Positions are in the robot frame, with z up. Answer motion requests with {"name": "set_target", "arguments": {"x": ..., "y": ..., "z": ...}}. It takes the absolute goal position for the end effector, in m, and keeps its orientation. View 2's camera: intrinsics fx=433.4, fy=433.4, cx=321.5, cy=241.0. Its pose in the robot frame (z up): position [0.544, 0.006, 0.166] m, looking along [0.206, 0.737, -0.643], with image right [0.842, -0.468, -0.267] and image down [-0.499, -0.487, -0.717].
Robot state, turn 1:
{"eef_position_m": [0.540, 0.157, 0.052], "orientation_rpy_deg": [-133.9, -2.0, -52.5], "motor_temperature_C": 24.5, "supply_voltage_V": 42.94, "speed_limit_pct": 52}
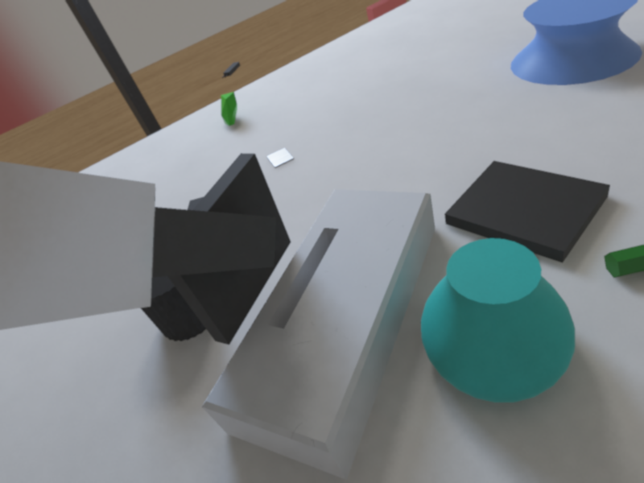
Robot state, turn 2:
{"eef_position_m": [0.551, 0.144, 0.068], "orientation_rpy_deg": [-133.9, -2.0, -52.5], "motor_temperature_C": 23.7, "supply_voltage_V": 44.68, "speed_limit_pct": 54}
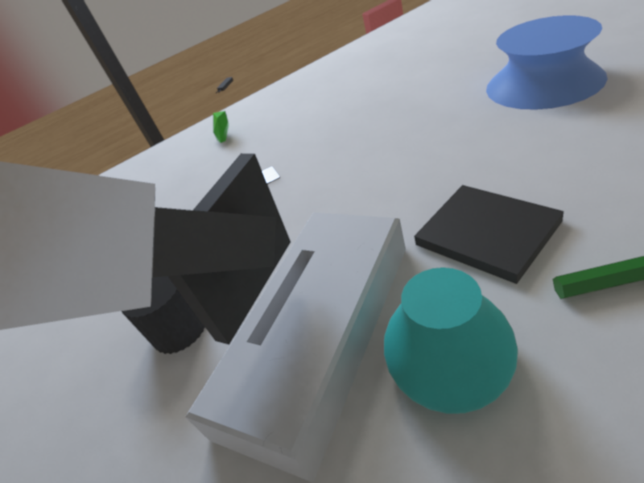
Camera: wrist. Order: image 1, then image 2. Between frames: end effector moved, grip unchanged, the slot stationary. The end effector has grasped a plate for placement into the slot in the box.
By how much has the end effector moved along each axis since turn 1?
[0.011, -0.013, 0.016]
